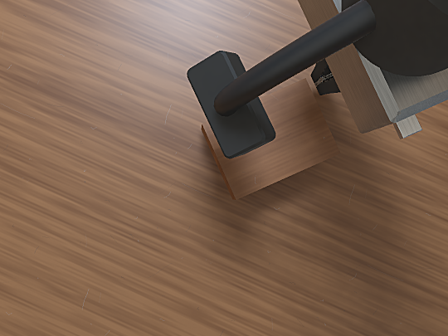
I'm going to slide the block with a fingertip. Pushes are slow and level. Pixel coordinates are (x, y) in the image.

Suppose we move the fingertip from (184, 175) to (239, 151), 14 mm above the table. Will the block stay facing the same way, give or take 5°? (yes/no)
yes
